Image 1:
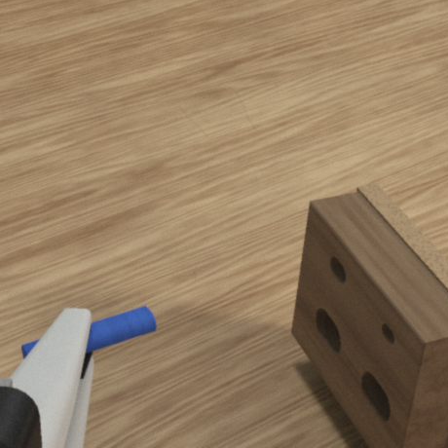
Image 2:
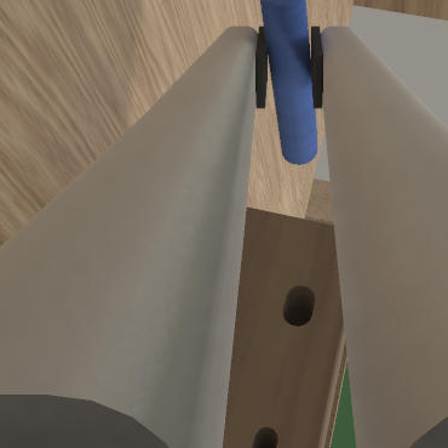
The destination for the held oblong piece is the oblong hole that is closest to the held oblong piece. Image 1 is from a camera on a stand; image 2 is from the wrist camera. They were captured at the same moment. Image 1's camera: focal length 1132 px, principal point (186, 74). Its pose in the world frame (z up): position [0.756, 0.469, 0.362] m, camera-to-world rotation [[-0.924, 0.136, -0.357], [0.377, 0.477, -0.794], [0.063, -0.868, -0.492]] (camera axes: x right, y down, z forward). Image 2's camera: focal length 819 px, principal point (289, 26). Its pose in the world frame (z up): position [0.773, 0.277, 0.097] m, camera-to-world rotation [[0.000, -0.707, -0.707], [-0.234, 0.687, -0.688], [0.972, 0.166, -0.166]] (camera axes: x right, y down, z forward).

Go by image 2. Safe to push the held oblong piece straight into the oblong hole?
Not yet. Swing the held oblong piece's tail end 4° right and 2° farther from the camera, pivoting on its tip. Twist it 14° clockwise, as seen from its tail end. Move the held oblong piece 0.5 mm right and 3.0 mm farther from the camera. Then guide it straight in.

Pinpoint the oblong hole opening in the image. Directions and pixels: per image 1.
(337, 270)

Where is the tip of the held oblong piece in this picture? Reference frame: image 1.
(150, 318)

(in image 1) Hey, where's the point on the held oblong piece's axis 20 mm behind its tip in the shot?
(100, 334)

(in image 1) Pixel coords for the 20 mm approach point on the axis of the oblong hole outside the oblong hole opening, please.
(293, 280)

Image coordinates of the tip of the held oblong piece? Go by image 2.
(299, 142)

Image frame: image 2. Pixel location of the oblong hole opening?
(299, 305)

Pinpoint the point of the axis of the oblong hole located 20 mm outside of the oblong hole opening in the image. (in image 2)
(299, 271)

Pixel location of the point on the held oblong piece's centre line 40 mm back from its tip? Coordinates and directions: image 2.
(285, 15)

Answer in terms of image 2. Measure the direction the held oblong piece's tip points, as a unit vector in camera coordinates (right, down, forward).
[0.07, 0.68, 0.73]

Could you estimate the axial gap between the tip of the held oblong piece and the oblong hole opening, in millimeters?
81.6 mm

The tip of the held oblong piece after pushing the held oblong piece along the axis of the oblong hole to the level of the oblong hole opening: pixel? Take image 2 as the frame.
(297, 315)

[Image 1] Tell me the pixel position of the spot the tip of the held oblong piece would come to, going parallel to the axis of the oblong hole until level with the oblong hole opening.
(341, 274)

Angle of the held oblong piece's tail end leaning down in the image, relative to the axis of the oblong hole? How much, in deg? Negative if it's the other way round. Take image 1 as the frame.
5

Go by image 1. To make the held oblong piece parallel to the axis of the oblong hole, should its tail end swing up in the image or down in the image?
up
